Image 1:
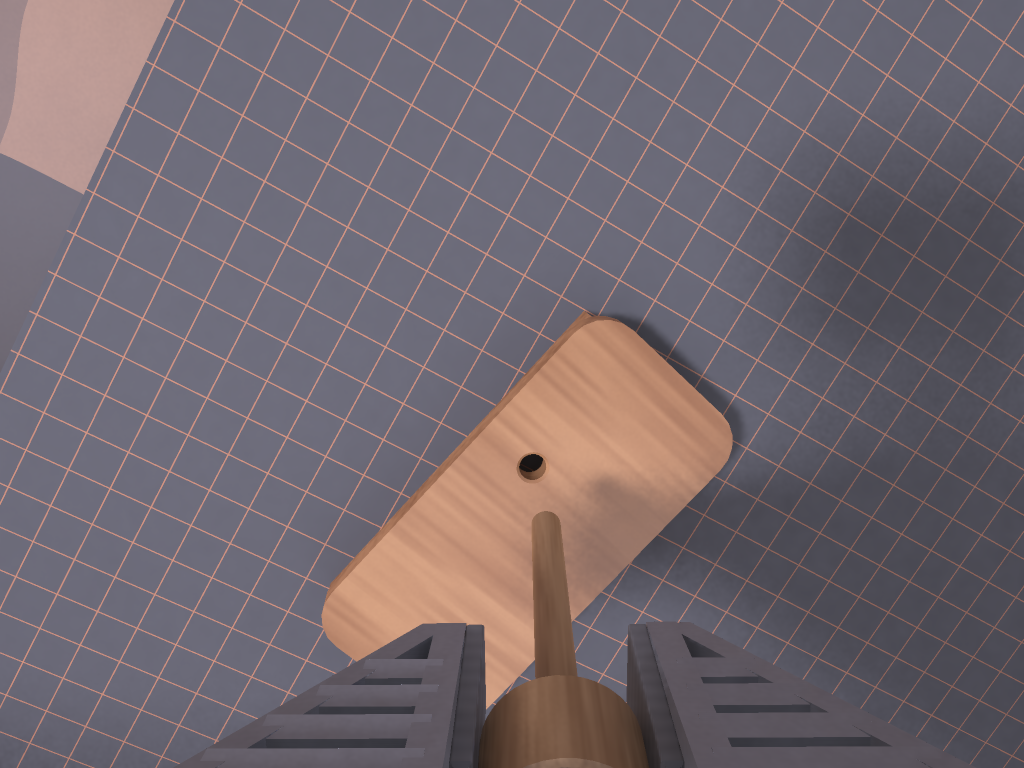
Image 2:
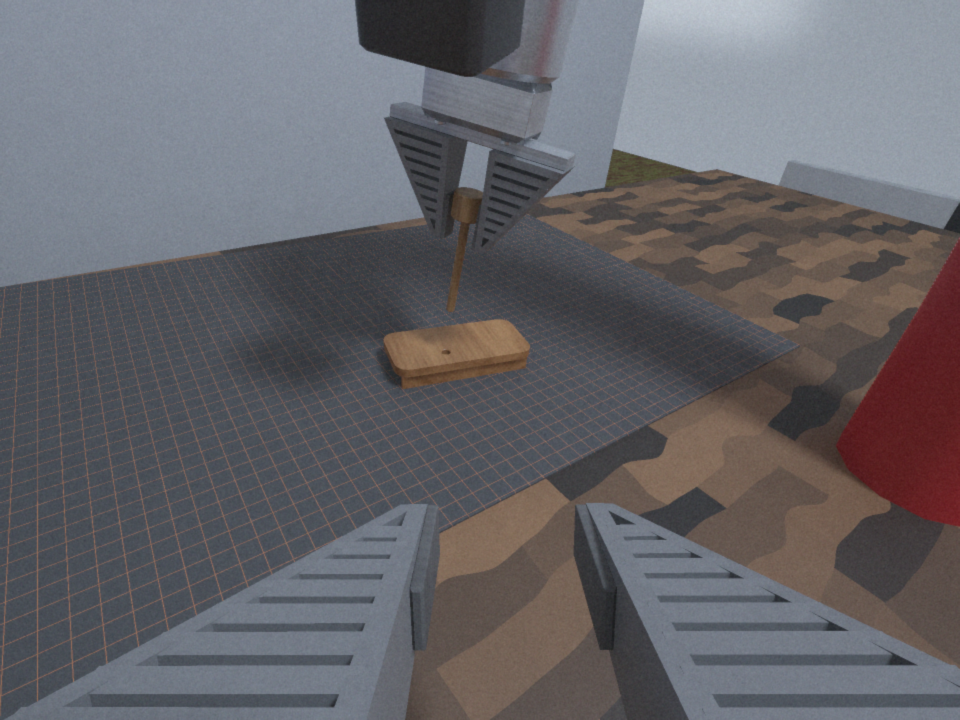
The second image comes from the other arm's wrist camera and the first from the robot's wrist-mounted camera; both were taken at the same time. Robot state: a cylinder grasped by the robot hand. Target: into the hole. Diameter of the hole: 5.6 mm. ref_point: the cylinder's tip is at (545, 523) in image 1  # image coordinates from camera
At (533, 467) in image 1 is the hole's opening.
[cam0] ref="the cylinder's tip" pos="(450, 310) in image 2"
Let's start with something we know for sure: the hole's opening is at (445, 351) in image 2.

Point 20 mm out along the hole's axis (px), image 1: (546, 503)
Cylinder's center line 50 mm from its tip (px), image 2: (463, 231)
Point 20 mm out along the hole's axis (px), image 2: (447, 324)
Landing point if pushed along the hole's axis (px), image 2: (447, 352)
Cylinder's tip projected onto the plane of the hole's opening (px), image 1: (525, 465)

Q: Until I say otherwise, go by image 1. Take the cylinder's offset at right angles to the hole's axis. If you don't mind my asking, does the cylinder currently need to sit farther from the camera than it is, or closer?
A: farther

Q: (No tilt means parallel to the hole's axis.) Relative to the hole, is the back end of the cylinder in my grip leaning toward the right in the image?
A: No

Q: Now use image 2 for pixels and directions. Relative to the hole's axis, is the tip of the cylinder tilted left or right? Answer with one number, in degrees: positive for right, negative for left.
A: -6

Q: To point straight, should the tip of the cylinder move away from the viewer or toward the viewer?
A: toward

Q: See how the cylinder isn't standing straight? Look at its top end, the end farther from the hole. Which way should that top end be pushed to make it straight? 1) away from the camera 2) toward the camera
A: 1
